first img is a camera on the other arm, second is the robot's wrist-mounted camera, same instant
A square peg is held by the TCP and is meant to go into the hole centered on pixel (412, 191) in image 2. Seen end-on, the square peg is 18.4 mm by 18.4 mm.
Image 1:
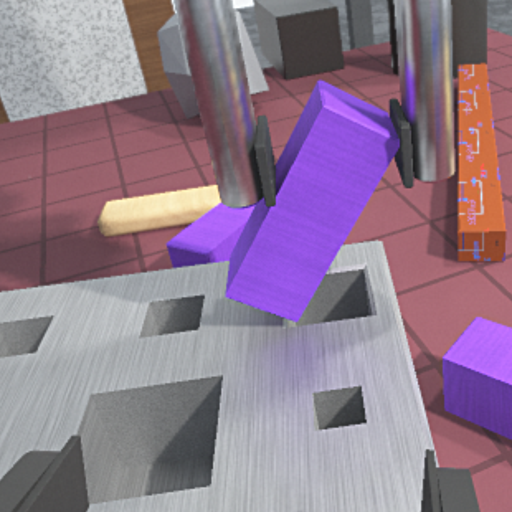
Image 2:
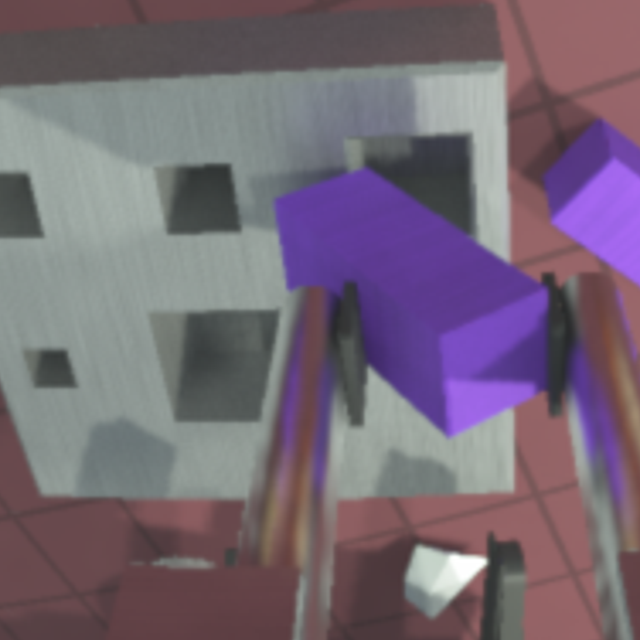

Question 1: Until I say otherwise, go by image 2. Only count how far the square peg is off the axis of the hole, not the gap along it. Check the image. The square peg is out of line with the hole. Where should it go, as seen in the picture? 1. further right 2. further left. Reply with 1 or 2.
1
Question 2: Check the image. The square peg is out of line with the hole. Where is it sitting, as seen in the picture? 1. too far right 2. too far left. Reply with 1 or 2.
2
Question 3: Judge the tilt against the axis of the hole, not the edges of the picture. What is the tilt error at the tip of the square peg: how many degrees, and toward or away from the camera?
8° away from the camera
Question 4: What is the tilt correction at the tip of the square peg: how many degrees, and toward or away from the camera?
8° toward the camera
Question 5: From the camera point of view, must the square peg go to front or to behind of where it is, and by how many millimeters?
To front, 5.6 mm
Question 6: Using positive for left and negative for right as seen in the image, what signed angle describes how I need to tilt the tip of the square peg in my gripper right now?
-33°
